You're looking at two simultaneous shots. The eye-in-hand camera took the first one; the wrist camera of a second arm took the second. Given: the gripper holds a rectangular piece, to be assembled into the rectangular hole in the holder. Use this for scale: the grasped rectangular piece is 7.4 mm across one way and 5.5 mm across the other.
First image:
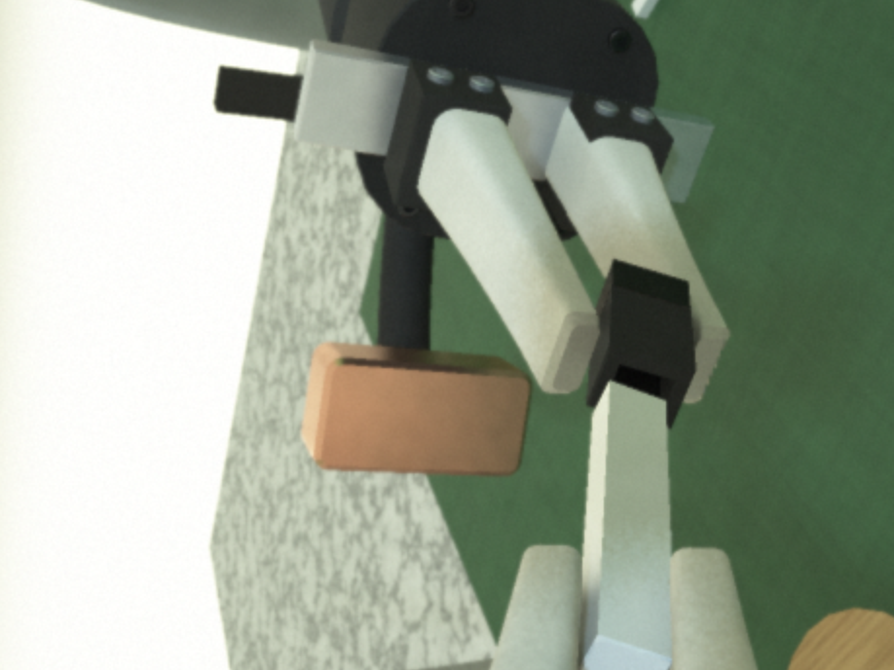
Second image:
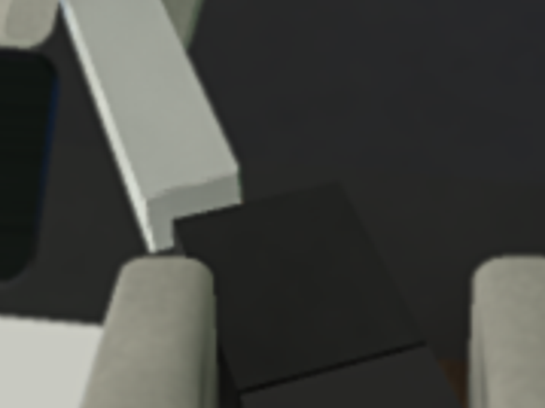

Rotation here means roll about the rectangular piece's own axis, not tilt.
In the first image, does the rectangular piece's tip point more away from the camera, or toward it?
Away
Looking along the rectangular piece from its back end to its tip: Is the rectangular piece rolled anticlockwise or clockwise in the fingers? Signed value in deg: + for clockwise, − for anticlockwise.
22
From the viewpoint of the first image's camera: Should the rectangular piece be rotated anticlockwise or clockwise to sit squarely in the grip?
Anticlockwise
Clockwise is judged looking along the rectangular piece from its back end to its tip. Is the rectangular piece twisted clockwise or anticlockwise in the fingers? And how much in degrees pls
Clockwise, 22°
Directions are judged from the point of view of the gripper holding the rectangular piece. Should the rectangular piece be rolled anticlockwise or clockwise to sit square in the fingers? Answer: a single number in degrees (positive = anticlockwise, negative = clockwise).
22
